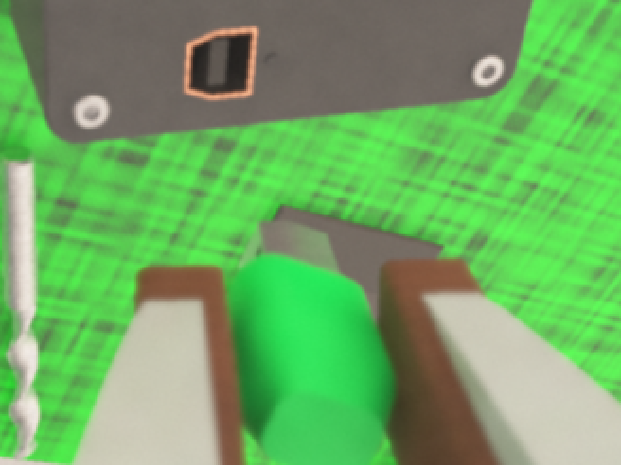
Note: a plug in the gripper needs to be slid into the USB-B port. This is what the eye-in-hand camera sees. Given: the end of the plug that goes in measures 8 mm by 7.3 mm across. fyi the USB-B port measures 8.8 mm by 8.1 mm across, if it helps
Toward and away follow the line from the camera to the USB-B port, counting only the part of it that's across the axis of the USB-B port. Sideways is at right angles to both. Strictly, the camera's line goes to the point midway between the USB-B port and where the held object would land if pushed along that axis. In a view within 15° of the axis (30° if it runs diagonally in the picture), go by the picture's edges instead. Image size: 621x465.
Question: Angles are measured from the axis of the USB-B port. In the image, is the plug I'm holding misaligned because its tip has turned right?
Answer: Yes
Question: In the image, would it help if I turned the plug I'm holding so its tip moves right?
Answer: No
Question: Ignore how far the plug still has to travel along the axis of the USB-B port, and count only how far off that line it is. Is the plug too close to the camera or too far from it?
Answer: Too far
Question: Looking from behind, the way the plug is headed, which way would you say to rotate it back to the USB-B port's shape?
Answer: Counterclockwise.
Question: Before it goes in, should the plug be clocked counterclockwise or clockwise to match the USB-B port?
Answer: counterclockwise
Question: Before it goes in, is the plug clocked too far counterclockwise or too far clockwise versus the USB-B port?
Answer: clockwise
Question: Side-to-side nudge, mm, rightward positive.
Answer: 5 mm
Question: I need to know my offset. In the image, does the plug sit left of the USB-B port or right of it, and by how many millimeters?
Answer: Left of it, 5 mm
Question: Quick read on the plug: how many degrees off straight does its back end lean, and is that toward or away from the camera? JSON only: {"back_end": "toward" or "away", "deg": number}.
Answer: {"back_end": "toward", "deg": 18.5}
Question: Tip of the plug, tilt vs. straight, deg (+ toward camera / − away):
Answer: -18.5°
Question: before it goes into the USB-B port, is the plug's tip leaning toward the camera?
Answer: no
